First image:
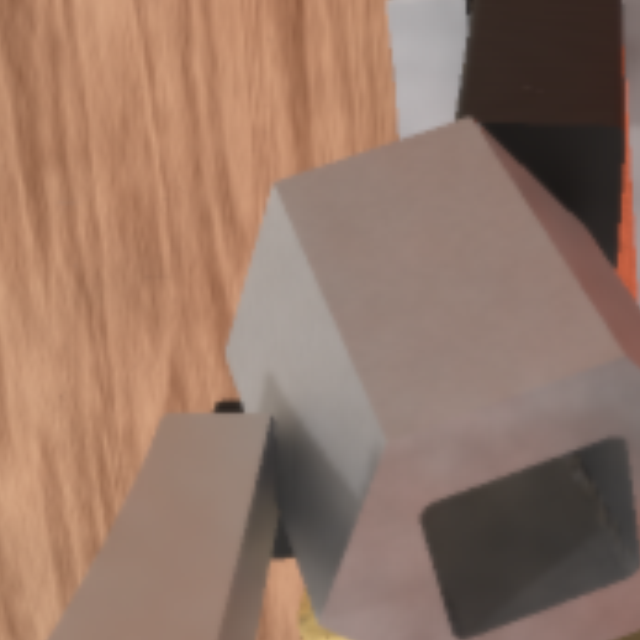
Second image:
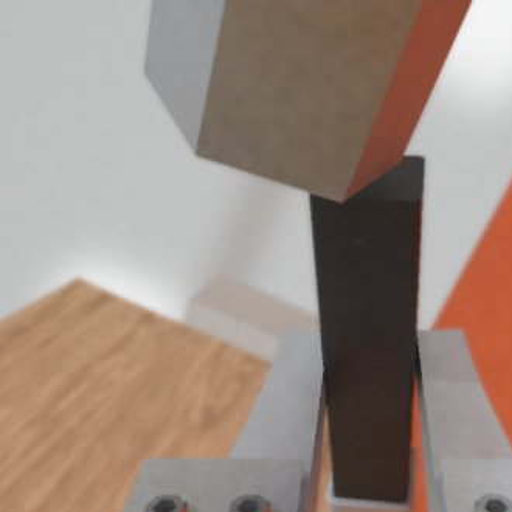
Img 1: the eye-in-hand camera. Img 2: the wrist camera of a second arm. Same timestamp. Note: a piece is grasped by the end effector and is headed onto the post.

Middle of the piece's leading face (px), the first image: [406, 287]
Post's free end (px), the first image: [537, 200]
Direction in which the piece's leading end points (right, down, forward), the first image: [-0.33, -0.66, 0.67]
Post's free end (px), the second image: [369, 174]
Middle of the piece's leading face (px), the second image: [279, 123]
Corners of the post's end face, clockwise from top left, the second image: [325, 152], [425, 155], [420, 201], [306, 196]
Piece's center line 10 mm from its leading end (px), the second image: [305, 28]
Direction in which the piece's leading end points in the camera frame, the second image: [-0.36, 0.65, 0.67]
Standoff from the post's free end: 7.0 mm
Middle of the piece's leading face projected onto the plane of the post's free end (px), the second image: [285, 184]
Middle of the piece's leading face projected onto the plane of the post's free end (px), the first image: [415, 236]
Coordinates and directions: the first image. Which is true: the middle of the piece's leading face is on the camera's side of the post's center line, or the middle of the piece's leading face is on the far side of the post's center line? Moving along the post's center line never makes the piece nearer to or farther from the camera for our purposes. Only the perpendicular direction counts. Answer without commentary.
Far side
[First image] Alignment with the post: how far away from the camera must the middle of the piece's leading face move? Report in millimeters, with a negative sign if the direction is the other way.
-4.4
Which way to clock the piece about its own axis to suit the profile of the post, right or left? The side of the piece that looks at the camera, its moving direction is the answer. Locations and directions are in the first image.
Right
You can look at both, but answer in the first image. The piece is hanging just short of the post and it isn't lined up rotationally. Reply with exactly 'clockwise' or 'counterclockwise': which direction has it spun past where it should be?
counterclockwise
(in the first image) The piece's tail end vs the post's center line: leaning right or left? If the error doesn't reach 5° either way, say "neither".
Right
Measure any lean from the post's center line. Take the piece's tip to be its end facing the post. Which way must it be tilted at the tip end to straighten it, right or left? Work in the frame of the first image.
right
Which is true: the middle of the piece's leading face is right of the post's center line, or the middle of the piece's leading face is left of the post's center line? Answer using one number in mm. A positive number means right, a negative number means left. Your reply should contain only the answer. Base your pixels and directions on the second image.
-9.9
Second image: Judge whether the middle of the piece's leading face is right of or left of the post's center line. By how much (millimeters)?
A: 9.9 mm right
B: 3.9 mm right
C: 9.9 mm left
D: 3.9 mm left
C
